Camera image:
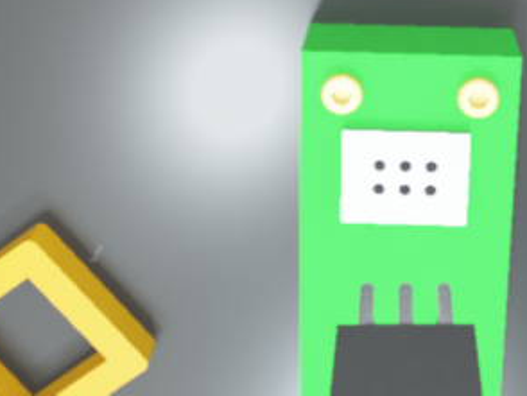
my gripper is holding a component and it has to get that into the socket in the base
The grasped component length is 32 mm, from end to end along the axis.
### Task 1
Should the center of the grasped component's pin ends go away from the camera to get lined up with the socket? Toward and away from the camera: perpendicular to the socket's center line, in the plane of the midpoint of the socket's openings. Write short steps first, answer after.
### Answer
Tip at x=405, y=305, socket at x=405, y=178
Gap along the axis ≈ 41.2 mm
Pushed straight in, it lands at x=405, y=121
Its miss has a component of 57.2 px towards the camera
Scale that way ≈ 6.84 px/mm
Offset = 57.2 / 6.84 = 8.4 mm
Final answer: yes
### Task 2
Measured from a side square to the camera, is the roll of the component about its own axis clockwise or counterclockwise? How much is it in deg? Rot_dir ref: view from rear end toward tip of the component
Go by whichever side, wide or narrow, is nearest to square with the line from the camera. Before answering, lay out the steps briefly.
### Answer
Across its tip, its midline runs from x=362, y=305 to x=448, y=305
Square to the camera, that would run from x=362, y=305 to x=448, y=305
So it's rolled about 0°
Final answer: 0°
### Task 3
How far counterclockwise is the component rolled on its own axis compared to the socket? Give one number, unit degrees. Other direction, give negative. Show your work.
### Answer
Across its tip, its midline runs from x=362, y=305 to x=448, y=305
Matched to the socket, that would run from x=362, y=304 to x=448, y=306
So it's rolled about 2° counterclockwise
Final answer: 2
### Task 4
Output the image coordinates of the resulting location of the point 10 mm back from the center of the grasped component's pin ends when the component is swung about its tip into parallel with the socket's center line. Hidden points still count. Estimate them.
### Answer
x=405, y=377
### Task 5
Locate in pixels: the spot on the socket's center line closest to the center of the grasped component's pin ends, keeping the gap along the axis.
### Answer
x=404, y=382
